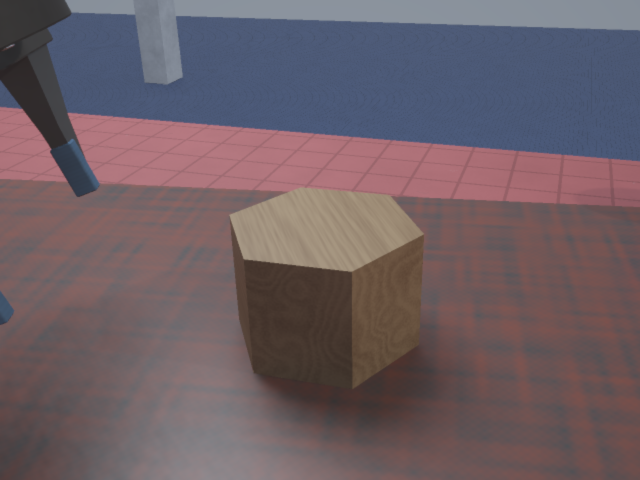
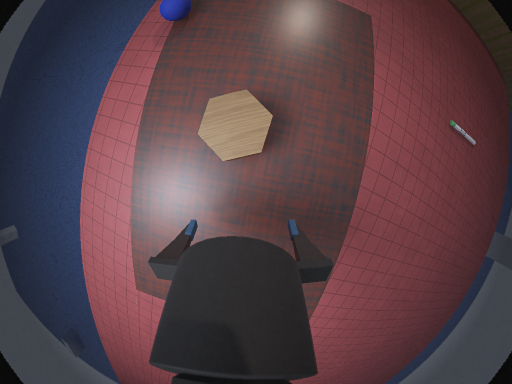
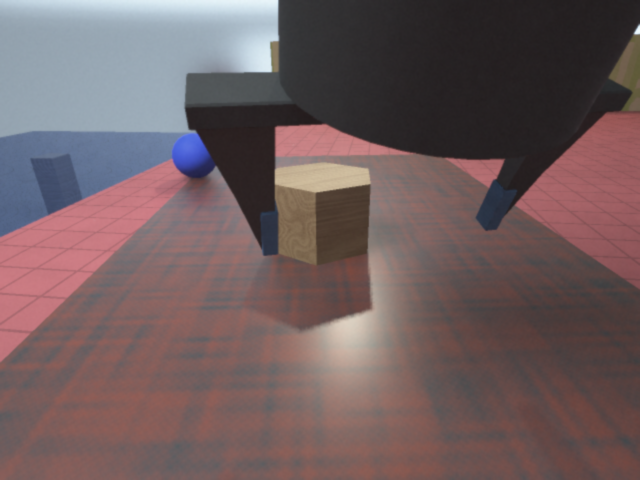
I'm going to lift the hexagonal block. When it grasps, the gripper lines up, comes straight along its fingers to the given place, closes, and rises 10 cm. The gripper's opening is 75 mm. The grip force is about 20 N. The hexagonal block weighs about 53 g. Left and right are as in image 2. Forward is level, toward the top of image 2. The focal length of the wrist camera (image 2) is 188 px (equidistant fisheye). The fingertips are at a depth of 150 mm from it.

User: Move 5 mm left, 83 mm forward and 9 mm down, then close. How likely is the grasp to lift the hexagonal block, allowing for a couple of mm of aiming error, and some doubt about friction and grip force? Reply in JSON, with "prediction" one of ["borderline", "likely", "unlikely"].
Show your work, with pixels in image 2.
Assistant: Open fingertips: [191, 124] and [281, 121]
Their height above the table: 27 mm
Way in: clear.
The fingers overlap it by 12 mm from their tips.
Width at the pads: 56 mm
Once gripped, the pads press on it about 10° from head-on.
Weight: about 53 g
Center of mass: [236, 128]
The pads can hold that.
Answer: {"prediction": "likely"}

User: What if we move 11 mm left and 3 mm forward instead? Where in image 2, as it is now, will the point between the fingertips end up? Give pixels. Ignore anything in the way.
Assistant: [228, 219]

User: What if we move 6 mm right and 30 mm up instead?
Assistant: [248, 238]

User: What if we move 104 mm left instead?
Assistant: [133, 219]

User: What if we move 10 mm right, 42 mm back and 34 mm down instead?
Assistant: [254, 250]
